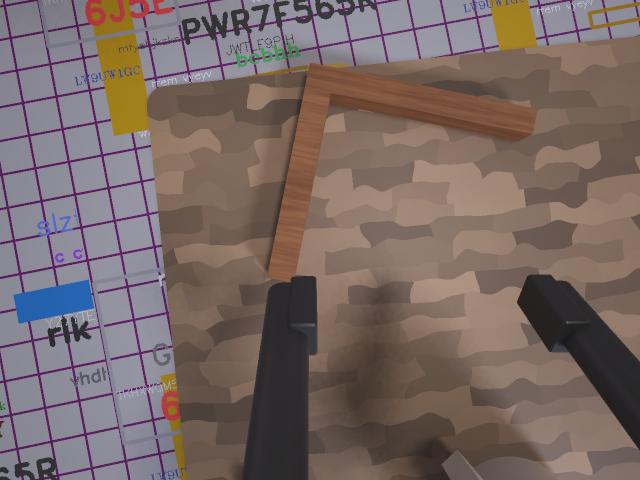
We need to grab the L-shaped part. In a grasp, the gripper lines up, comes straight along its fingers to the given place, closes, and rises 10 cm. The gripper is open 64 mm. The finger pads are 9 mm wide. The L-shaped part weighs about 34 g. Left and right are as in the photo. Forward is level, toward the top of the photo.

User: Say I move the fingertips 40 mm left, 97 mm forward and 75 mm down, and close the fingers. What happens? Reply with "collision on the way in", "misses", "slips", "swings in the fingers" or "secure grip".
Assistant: misses

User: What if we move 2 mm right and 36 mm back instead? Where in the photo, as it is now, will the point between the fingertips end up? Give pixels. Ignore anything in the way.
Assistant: (425, 406)

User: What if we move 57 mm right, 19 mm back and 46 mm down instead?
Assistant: (517, 321)

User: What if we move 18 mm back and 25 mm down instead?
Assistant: (400, 330)

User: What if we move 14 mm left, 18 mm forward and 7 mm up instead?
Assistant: (378, 231)

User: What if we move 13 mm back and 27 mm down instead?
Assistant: (399, 317)

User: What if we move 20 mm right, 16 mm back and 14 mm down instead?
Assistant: (465, 329)
